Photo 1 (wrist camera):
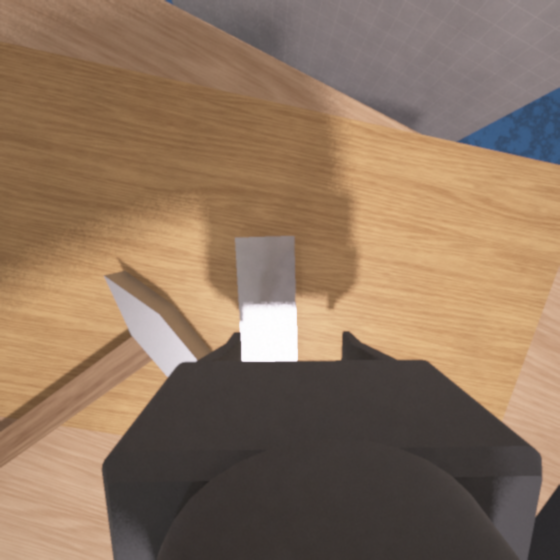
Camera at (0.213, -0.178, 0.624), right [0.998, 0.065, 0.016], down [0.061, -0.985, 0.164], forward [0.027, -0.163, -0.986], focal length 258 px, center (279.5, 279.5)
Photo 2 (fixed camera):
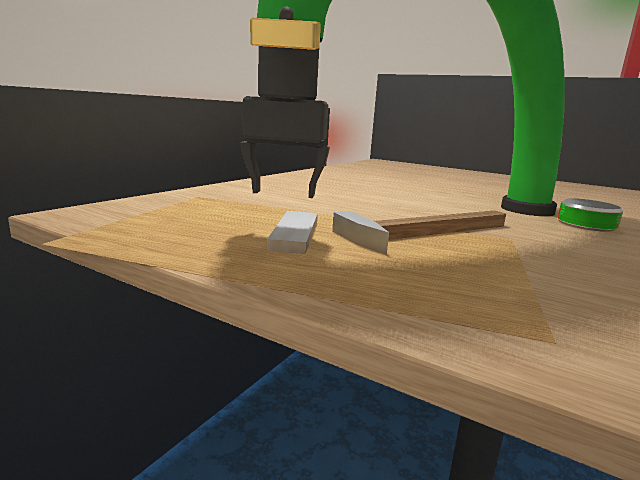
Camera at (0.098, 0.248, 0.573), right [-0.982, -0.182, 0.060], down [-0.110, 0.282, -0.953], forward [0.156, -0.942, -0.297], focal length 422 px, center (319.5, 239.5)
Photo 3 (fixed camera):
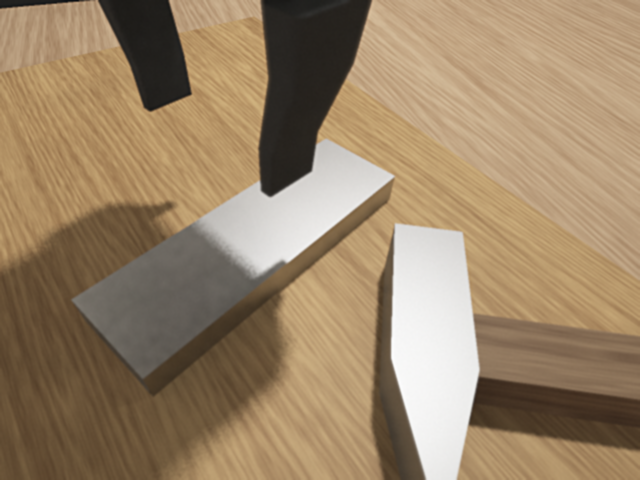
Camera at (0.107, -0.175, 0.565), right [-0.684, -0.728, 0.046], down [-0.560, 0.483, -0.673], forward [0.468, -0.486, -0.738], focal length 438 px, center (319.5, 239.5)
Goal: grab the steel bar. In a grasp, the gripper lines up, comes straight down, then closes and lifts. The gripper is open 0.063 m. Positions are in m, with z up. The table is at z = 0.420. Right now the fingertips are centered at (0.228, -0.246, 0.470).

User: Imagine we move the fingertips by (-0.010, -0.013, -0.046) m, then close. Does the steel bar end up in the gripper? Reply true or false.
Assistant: true

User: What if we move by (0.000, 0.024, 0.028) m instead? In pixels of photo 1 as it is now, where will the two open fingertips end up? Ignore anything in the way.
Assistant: (236, 325) and (360, 324)

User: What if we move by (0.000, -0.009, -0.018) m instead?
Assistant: (244, 348) and (333, 347)

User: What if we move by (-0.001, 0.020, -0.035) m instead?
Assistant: (247, 302) and (330, 302)

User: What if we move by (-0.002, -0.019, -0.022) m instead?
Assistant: (241, 359) and (328, 358)
